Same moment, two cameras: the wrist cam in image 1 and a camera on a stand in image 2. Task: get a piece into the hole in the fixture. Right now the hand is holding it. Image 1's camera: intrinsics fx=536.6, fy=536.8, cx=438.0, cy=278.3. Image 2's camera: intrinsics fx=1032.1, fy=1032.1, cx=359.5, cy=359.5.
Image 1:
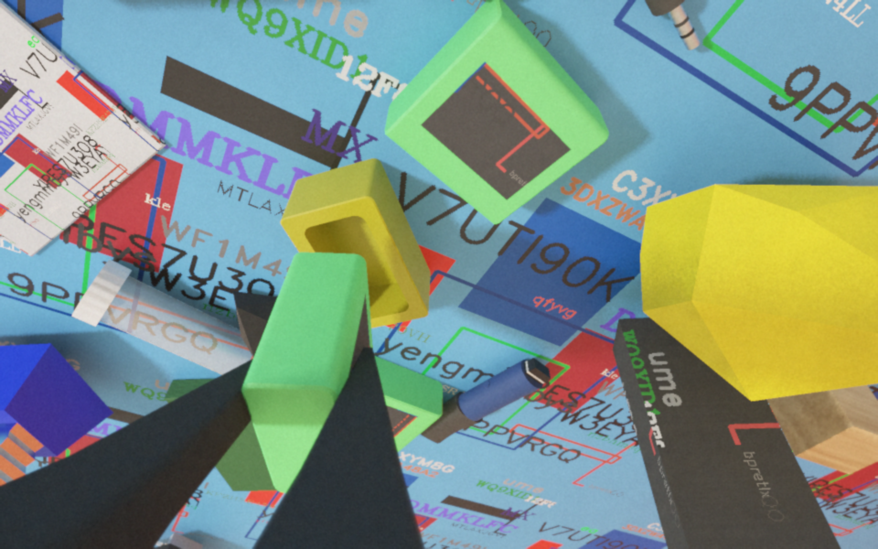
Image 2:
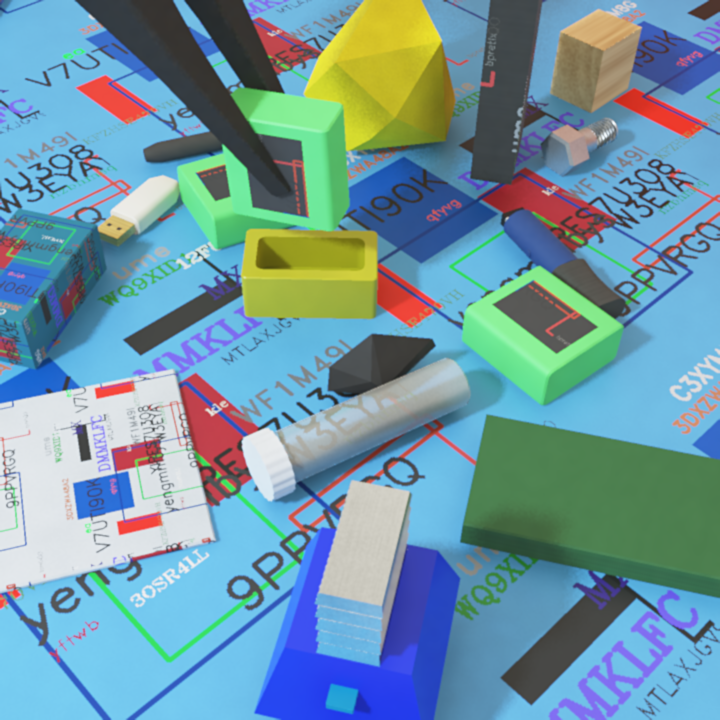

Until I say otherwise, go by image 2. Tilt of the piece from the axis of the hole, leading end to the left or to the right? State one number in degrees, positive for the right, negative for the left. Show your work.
Leading end at [291, 208]
30 mm back along its center line: [283, 141]
If it were straight, that would be at [288, 141]
The difference has a component of 4.9 px to the left
At about 2.82 px/mm, that's 4.9 / 2.82 = 1.7 mm
Its rear end leans asin(1.7 / 30) = 3° that way, so its leading end points to the right
Final answer: 3

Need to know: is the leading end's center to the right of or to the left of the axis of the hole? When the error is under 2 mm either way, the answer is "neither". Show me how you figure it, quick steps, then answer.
Leading end at [291, 208], hole at [310, 253]
Gap along the axis ≈ 22.6 mm
Pushed straight in, it lands at [293, 254]
Its miss has a component of 17.4 px to the left
Scale that way ≈ 2.55 px/mm
Offset = 17.4 / 2.55 = 6.8 mm
Final answer: Left

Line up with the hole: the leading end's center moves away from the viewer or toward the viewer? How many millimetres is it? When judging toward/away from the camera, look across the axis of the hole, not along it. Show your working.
Image 2: leading end at [291, 208], hole at [310, 253]
Image 1: leading end at [337, 310], hole at [359, 272]
Let g be the gap along the axis, d the offset away from image 2's camera, and s the offset to the right in image 2
s ≈ -6.8 mm
In image 2 it looks 16.9 mm out along the axis: 0.76 g + 0.65 d + 0.01 s = 16.9
In image 1 it looks 11.7 mm out along the axis: 0.69 g - 0.42 d + 0.59 s = 11.7
Solving: g = 22.6 mm, d = -0.3 mm
Final answer: 0.3 mm away

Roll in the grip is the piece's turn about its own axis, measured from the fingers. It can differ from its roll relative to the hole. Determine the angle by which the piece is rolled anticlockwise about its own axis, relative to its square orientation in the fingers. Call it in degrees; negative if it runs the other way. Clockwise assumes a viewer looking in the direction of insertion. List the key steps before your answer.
Across its leading end, its midline runs from [242, 199] to [341, 218]
Square in the fingers, that would run from [242, 199] to [341, 218]
So it's rolled about 0°
Final answer: 0

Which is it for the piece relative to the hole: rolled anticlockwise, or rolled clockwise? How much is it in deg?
19° clockwise

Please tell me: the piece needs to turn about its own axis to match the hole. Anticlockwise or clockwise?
Anticlockwise

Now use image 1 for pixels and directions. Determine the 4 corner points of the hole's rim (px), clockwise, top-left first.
[300, 229], [361, 213], [411, 310], [358, 321]

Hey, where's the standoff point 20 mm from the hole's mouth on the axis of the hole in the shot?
[351, 318]

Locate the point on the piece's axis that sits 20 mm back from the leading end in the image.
[322, 365]

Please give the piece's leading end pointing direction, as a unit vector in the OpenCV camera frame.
[0.03, -0.64, 0.77]

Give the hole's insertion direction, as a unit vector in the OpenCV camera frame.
[0.02, -0.68, 0.73]

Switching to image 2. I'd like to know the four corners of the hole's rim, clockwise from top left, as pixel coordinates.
[258, 236], [364, 238], [364, 270], [254, 269]

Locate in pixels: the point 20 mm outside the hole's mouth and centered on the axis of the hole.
[309, 212]

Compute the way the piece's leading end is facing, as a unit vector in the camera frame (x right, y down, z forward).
[0.04, 0.69, 0.72]

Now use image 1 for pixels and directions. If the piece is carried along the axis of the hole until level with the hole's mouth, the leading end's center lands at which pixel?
[348, 257]
